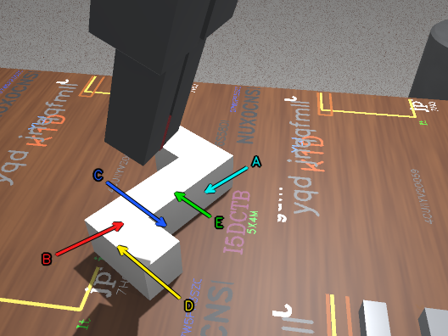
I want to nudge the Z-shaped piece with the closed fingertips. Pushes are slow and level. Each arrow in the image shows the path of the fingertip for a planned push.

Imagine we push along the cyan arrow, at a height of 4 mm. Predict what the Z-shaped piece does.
It slides along with almost no turn.
